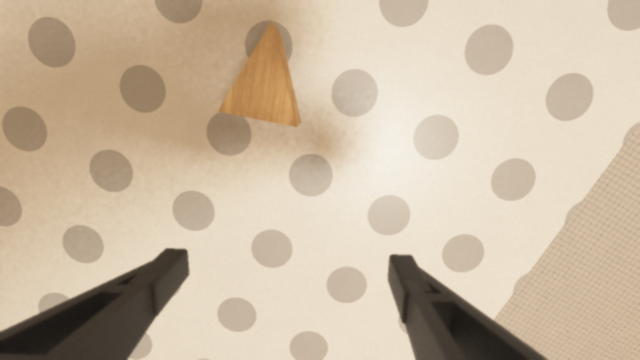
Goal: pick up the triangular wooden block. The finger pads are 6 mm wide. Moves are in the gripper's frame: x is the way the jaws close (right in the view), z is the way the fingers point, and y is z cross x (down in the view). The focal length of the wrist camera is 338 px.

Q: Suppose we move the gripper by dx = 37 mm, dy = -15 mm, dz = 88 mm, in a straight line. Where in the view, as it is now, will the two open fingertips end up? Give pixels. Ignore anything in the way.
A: (317, 162) and (428, 164)

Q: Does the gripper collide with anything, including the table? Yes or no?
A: No

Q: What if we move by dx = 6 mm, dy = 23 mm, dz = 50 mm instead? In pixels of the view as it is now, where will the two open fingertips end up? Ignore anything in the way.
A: (249, 256) and (379, 259)

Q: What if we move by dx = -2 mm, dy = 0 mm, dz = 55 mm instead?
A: (231, 206) and (361, 209)
